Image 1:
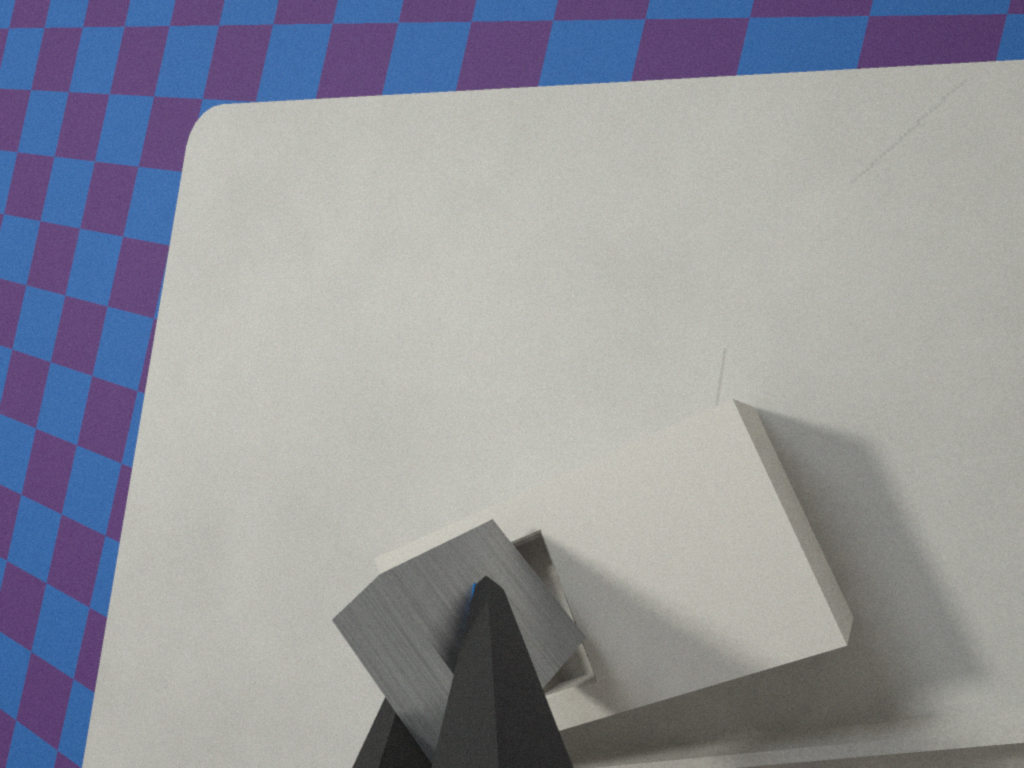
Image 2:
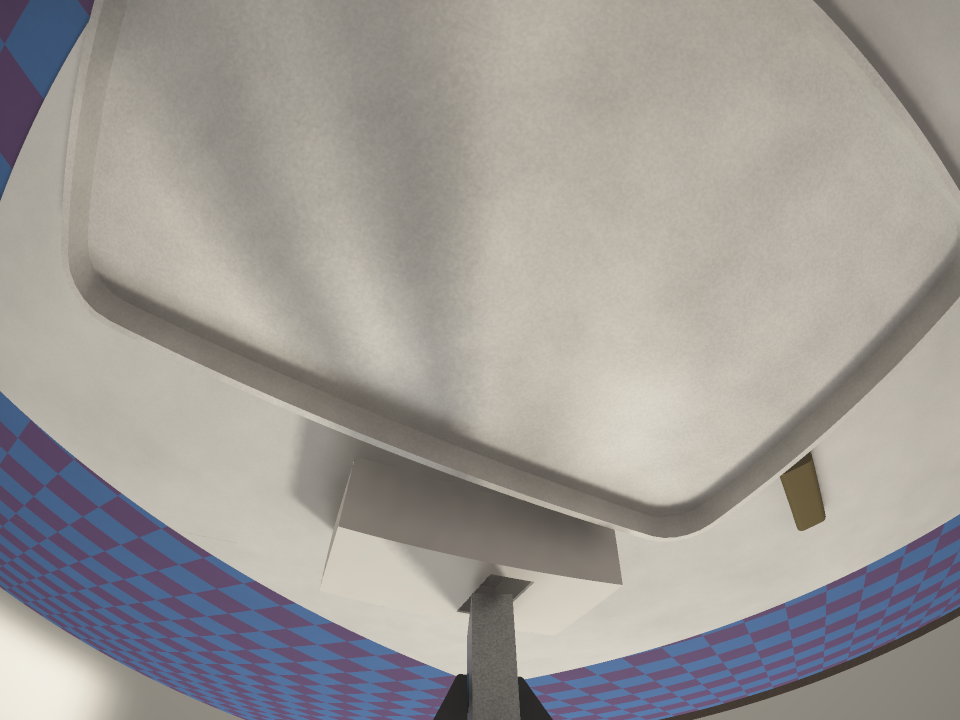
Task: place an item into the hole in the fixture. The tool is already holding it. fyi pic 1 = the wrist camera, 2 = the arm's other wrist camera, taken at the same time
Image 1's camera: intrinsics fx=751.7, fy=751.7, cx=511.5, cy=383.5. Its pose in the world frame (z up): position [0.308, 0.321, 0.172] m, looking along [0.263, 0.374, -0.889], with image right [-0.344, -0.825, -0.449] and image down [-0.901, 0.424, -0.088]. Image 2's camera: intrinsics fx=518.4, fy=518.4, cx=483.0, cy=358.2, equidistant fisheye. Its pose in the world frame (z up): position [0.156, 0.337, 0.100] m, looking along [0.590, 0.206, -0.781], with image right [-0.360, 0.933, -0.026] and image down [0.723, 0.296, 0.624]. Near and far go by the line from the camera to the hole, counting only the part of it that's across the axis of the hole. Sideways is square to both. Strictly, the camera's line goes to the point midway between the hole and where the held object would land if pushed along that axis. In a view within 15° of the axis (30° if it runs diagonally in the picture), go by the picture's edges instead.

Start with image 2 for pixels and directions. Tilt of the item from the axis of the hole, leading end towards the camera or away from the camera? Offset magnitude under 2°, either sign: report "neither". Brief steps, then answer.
If it were straight, the item would be seen about 67° from end-on
It's seen about 60° from end-on
Its tail end leans 67 - 60 = 7° towards the camera, so its leading end points away from the camera
So: Away

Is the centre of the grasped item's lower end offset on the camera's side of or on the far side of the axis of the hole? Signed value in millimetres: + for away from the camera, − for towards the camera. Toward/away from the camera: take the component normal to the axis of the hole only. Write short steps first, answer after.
Image 2: leading end at (488, 617), hole at (493, 598)
Image 1: leading end at (517, 594), hole at (538, 614)
Let g be the gap along the axis, d the offset away from image 2's camera, and s the offset to the right in image 2
s ≈ -1.4 mm
In image 2 it looks 6.6 mm out along the axis: 0.91 g + 0.42 d = 6.6
In image 1 it looks -5.3 mm across the axis (down is positive): -0.95 d + 0.31 s = -5.3
Solving: g = 4.9 mm, d = 5.1 mm
So: 5.1

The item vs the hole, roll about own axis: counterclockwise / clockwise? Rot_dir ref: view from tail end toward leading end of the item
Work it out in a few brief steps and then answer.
Across its leading end, its midline runs from (469, 616) to (507, 617)
Matched to the hole, that would run from (470, 614) to (505, 620)
So it's rolled about 17° counterclockwise
So: Counterclockwise

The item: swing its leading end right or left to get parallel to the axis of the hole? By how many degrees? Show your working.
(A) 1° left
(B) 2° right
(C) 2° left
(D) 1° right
Leading end at (488, 617)
30 mm back along its center line: (490, 699)
If it were straight, that would be at (486, 702)
The difference has a component of 4.3 px right
At about 3.35 px/mm, that's 4.3 / 3.35 = 1.3 mm
Its tail end leans asin(1.3 / 30) = 2° that way, so its leading end points left
So: B

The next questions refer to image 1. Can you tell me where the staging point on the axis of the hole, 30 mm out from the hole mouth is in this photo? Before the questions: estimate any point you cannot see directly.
(466, 646)

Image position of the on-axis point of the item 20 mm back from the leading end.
(475, 627)

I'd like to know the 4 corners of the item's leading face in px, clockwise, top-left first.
(453, 555), (492, 519), (586, 637), (542, 672)

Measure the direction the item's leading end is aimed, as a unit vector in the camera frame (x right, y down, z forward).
[0.39, -0.04, 0.92]

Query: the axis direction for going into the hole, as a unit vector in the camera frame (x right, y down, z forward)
[0.45, 0.09, 0.89]

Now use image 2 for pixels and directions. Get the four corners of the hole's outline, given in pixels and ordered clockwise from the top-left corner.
(491, 574), (532, 582), (494, 617), (457, 611)

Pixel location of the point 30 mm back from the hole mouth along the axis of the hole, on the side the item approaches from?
(491, 684)

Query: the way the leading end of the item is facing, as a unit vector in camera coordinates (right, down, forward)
[-0.02, -0.51, 0.86]

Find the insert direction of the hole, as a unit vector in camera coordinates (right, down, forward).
[0.03, -0.62, 0.78]

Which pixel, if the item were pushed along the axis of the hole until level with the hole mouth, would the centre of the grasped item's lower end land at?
(488, 604)

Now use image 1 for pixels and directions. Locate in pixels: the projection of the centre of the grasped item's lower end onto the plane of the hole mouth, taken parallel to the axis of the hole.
(527, 591)
